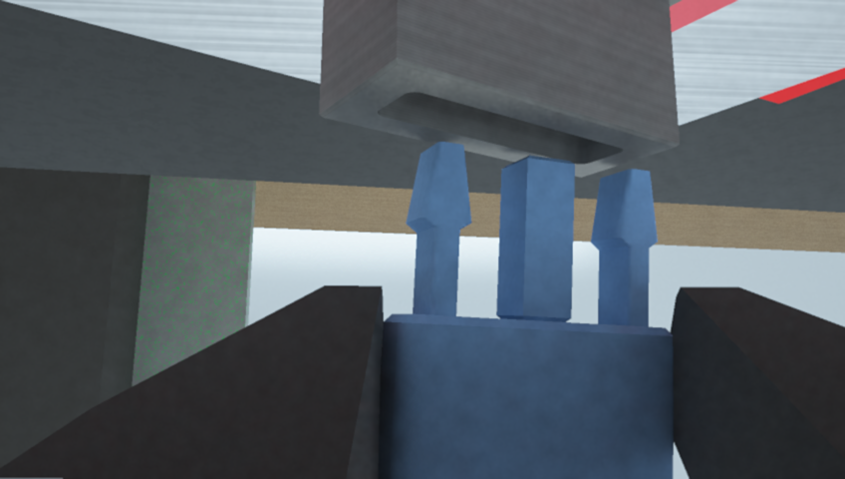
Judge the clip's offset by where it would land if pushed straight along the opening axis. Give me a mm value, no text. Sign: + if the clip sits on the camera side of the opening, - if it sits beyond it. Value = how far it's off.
-5
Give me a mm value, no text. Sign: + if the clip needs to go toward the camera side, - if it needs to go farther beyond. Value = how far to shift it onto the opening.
5
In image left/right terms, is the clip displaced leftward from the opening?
No
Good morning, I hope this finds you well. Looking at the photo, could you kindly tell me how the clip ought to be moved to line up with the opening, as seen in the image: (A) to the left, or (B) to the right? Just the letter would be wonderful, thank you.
A
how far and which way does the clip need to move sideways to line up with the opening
3 mm left
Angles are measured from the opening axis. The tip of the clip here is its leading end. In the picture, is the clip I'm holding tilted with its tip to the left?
No
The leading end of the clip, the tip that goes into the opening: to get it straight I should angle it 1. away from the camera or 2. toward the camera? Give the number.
1
